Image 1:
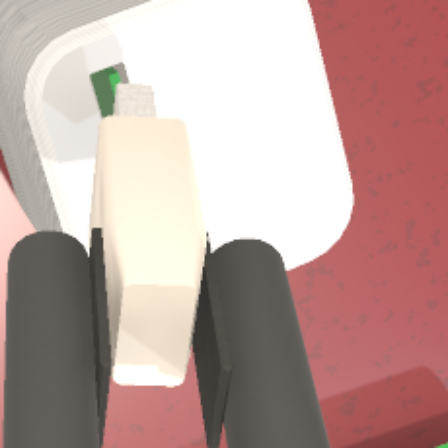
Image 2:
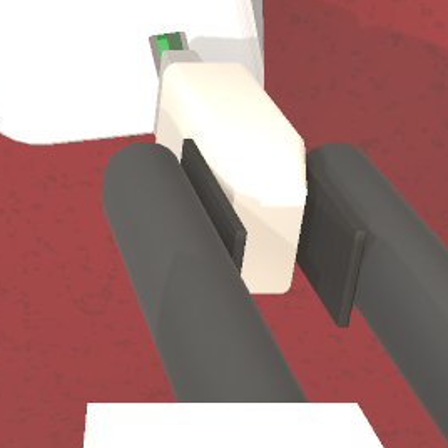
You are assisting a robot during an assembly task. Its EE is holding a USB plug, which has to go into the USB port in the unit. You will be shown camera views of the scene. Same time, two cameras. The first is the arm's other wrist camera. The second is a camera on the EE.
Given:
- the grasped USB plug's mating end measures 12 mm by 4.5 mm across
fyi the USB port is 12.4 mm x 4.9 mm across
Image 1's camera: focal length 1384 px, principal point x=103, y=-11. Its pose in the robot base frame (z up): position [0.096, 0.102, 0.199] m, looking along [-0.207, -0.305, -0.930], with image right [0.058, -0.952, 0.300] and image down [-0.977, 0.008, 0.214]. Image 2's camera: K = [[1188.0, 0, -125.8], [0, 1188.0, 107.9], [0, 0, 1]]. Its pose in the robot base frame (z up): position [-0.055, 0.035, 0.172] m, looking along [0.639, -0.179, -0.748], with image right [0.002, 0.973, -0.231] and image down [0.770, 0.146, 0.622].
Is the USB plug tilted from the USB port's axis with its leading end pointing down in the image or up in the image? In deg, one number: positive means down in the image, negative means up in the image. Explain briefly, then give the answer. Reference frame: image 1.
Leading end at x=130, y=123
30 mm back along its center line: x=147, y=279
If it were straight, that would be at x=220, y=210
The difference has a component of 67.8 px down in the image
At about 8.84 px/mm, that's 67.8 / 8.84 = 7.7 mm
Its back end leans asin(7.7 / 30) = 15° that way, so its leading end points up in the image
=> -15
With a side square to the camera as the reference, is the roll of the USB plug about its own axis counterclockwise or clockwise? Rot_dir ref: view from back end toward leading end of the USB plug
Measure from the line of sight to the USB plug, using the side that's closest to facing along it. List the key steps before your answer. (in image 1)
Across its leading end, its midline runs from x=112, y=122 to x=147, y=124
Square to the camera, that would run from x=112, y=125 to x=147, y=121
So it's rolled about 11° clockwise
=> clockwise
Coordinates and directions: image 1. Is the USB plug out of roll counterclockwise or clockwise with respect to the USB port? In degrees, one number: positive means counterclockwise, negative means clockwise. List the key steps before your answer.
Across its leading end, its midline runs from x=112, y=122 to x=147, y=124
Matched to the USB port, that would run from x=112, y=127 to x=147, y=119
So it's rolled about 18° clockwise
=> -18
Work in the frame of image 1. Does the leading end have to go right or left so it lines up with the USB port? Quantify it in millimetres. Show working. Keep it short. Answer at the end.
Leading end at x=130, y=123, USB port at x=118, y=111
Gap along the axis ≈ 4.8 mm
Pushed straight in, it lands at x=118, y=112
Its miss has a component of 0.5 px left
Scale that way ≈ 7.43 px/mm
Offset = 0.5 / 7.43 = 0.1 mm
=> right, 0.1 mm
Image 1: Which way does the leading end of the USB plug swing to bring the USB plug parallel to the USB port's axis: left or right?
left
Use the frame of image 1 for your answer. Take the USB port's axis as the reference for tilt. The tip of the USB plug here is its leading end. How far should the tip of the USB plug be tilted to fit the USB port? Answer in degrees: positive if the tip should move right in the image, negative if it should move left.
-14°
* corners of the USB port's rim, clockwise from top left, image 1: x=88, y=74, x=123, y=61, x=148, y=147, x=113, y=161
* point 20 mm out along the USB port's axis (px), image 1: x=172, y=163
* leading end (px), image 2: x=174, y=91
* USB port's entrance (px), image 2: x=175, y=70
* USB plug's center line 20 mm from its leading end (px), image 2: x=214, y=158
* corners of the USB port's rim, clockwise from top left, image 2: x=147, y=36, x=185, y=30, x=201, y=103, x=165, y=107
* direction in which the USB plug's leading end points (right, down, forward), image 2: [-0.01, -0.41, 0.91]
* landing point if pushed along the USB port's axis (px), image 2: x=175, y=70
